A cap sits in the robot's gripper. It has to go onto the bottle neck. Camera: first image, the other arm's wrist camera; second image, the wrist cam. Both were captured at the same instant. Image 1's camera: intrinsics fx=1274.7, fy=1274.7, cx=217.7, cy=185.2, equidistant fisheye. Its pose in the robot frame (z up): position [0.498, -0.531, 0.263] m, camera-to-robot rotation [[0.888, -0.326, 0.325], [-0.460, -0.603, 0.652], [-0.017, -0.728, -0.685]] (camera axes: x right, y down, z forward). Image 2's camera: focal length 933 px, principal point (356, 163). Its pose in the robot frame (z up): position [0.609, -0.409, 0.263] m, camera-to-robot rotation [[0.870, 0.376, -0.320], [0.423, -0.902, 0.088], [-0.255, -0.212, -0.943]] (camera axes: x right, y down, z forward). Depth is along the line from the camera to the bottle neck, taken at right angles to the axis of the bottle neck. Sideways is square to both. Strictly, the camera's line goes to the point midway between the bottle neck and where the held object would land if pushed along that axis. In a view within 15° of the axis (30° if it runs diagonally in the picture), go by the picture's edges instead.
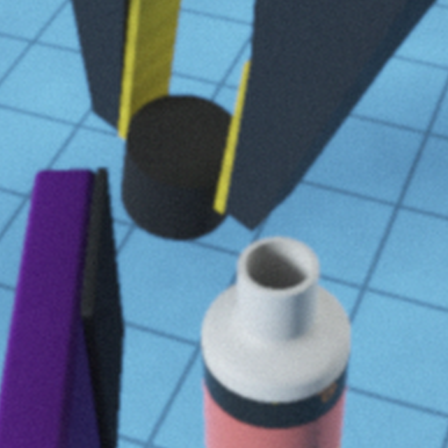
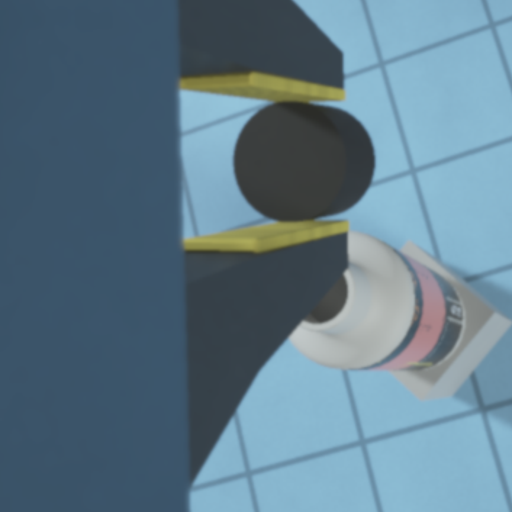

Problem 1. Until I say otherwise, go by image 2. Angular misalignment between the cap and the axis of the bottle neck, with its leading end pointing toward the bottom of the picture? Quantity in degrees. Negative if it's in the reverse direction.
-13.1
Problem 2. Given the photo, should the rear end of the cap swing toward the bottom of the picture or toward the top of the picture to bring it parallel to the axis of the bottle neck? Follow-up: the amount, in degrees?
up, 13.1°
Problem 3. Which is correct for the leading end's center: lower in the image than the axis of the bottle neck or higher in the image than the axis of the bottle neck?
higher
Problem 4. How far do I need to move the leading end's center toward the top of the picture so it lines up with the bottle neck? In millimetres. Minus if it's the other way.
-18.8
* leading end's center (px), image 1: (176, 195)
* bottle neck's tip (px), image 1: (278, 265)
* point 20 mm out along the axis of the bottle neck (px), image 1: (280, 167)
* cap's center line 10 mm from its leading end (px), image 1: (182, 157)
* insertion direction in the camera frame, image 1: [0.02, 0.73, 0.69]
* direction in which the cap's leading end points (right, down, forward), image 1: [-0.12, 0.58, 0.81]
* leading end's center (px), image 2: (323, 160)
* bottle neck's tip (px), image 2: (317, 291)
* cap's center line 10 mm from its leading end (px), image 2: (299, 161)
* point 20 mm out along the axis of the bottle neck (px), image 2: (274, 279)
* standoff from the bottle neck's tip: 2.1 mm
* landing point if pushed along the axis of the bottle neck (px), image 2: (326, 163)
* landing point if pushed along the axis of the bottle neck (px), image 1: (177, 204)
